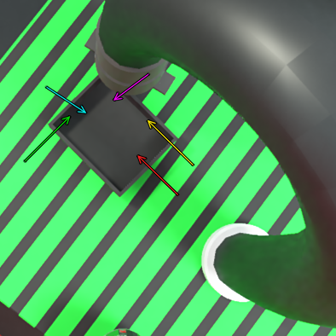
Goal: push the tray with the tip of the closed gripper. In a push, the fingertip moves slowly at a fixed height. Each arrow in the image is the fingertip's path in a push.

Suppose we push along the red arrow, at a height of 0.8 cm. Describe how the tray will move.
It slides along with almost no turn.
